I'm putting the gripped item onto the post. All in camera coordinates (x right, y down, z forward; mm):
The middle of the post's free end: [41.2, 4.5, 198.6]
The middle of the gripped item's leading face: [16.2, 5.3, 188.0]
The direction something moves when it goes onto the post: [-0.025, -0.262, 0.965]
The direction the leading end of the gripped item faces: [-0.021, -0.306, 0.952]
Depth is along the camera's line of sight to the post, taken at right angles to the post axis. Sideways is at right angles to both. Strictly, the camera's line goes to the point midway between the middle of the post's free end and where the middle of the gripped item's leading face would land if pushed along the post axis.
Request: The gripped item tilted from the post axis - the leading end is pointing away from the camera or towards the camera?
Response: towards
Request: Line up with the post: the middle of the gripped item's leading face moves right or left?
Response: right
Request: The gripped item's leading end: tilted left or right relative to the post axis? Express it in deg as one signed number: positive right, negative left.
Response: 2
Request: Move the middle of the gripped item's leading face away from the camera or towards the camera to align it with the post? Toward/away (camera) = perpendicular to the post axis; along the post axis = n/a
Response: away
